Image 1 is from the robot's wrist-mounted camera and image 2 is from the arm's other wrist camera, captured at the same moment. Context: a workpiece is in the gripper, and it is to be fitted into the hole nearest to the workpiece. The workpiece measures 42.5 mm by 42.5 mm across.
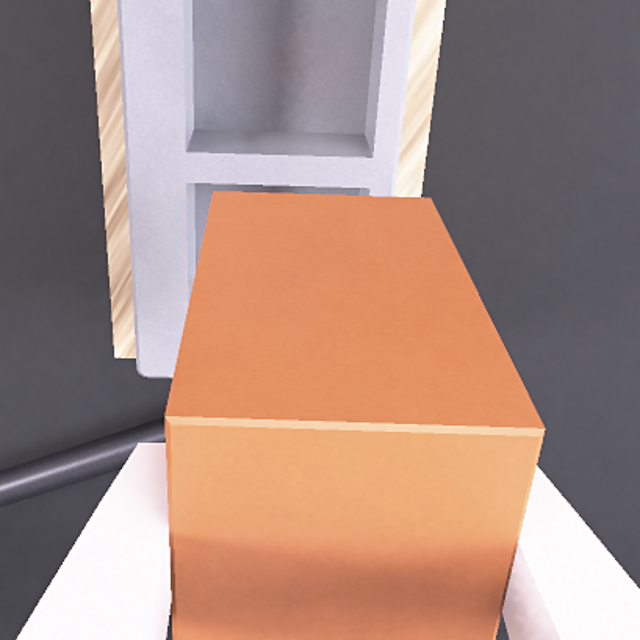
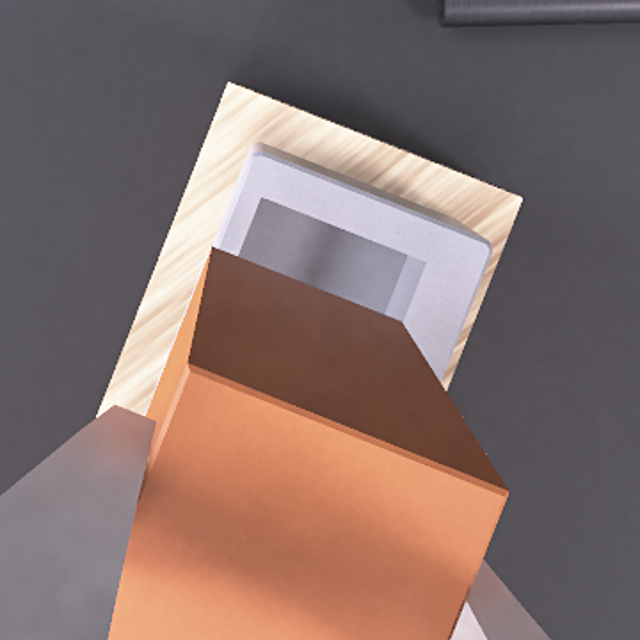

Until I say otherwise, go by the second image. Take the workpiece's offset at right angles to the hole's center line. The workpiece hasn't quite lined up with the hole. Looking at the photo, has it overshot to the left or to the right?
It has overshot to the left.
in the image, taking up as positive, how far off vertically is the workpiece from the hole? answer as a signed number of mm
-5.6 mm
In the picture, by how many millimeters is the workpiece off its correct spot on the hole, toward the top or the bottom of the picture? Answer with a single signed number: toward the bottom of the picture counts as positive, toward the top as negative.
+5.6 mm
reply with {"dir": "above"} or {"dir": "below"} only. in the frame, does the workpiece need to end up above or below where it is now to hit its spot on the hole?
{"dir": "above"}
